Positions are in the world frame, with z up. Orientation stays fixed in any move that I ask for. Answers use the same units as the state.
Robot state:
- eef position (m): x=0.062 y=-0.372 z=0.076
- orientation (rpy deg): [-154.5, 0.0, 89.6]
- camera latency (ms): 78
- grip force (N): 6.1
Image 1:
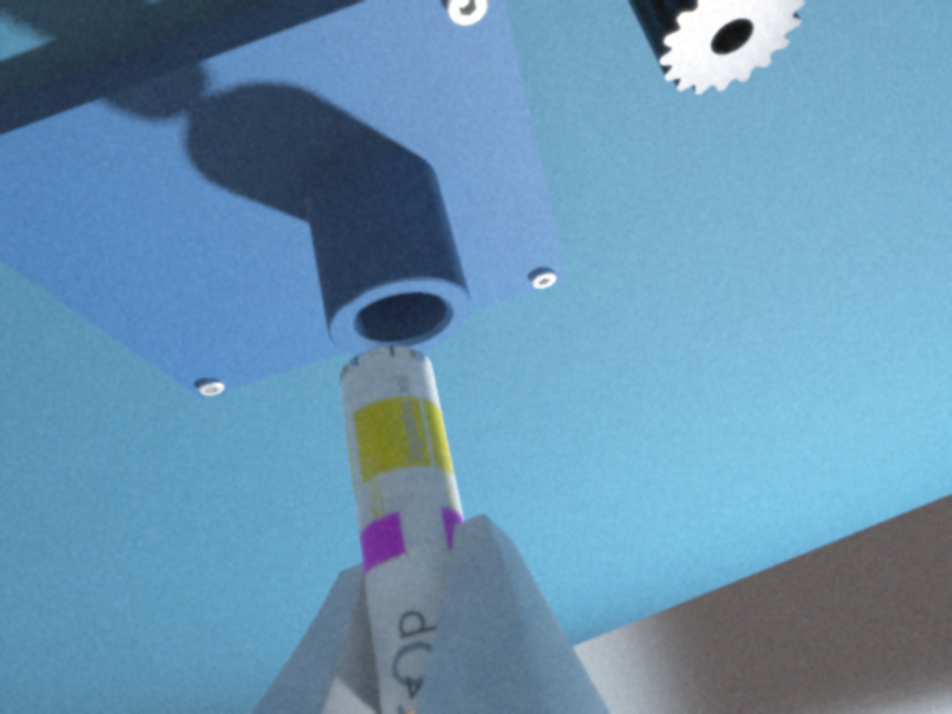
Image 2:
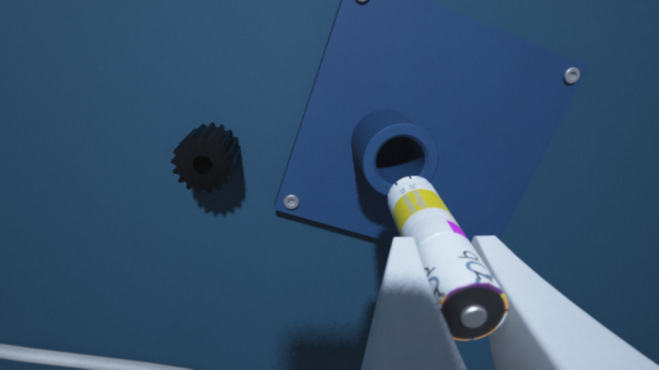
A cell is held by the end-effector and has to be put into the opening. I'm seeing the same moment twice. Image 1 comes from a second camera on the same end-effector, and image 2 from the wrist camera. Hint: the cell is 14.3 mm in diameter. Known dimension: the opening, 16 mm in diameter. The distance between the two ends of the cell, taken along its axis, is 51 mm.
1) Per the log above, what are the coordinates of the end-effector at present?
x=0.062 y=-0.372 z=0.076
